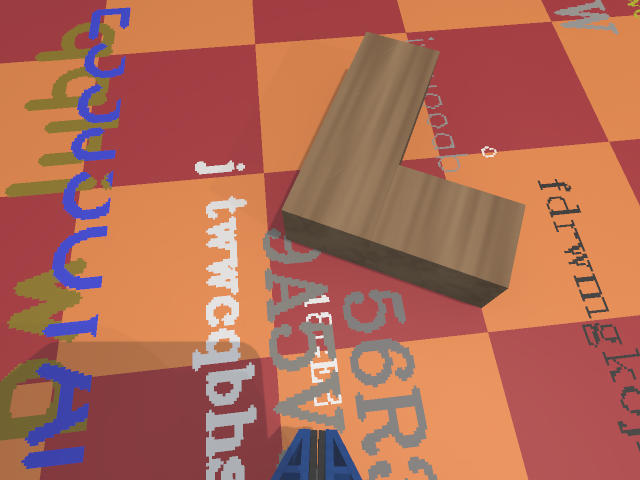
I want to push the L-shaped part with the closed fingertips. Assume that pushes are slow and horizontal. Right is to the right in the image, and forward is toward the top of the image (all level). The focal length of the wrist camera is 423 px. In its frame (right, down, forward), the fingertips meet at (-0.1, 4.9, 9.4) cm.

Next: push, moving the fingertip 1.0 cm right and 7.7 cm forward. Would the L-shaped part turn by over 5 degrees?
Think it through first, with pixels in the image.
The push goes from (317, 459) to (352, 168).
In the image, it goes mostly up.
The center of mass is at (388, 171). Projected to the push's height, it's at (389, 167).
The push's line passes left of the center of mass.
Pushing up, left of the center of mass, turns it clockwise.
Answer: Yes

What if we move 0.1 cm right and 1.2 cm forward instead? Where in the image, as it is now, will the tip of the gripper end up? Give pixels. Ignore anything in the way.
(319, 403)
